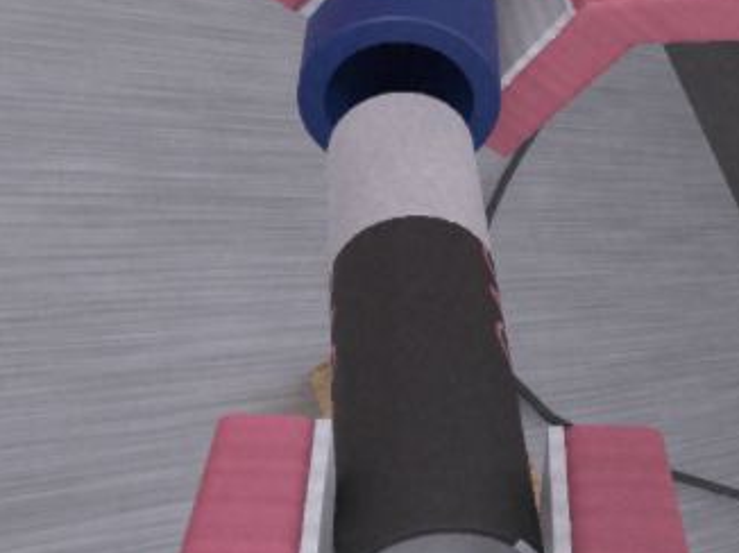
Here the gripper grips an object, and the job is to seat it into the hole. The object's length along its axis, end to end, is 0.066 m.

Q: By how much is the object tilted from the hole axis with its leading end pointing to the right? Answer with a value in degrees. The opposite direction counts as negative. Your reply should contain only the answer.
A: -4
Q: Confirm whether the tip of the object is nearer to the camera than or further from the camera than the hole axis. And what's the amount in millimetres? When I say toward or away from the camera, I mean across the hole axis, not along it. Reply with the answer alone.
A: 2.9 mm further
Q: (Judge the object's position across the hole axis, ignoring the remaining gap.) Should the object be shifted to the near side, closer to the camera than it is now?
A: Yes
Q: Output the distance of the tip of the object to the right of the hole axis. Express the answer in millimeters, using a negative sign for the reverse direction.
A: +0.4
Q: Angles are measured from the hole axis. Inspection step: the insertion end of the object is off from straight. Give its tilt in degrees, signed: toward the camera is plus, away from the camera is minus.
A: -4°
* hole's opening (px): [399, 103]
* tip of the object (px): [400, 152]
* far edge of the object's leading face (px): [398, 209]
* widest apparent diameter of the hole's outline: 150 px
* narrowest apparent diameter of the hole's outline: 119 px
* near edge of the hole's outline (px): [401, 41]
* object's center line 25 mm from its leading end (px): [412, 283]
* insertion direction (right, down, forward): [0.01, -0.64, 0.76]
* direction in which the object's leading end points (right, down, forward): [-0.07, -0.59, 0.81]
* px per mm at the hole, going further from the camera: 6.2
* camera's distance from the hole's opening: 16.3 cm
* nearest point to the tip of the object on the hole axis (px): [398, 134]
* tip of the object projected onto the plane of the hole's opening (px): [401, 121]
